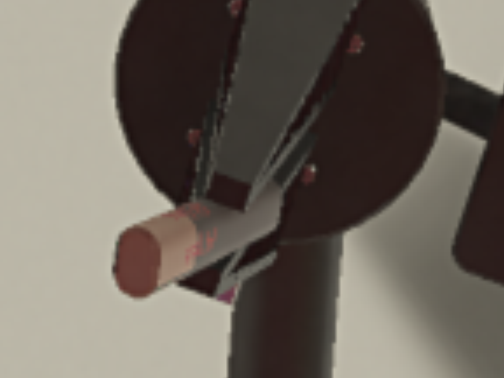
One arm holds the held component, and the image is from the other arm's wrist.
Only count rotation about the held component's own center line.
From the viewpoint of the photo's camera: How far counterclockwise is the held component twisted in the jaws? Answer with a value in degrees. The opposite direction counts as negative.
11
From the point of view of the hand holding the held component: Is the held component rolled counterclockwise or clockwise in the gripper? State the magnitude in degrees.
Clockwise, 11°
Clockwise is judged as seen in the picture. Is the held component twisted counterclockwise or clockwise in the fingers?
Counterclockwise
